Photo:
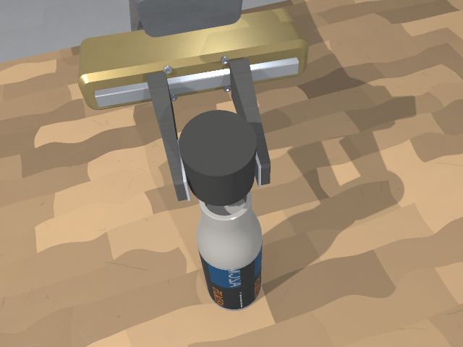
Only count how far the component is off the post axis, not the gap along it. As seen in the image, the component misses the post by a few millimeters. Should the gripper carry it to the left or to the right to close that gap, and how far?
To the right, 1.1 mm

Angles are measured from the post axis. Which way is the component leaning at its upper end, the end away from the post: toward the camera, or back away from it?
Toward the camera
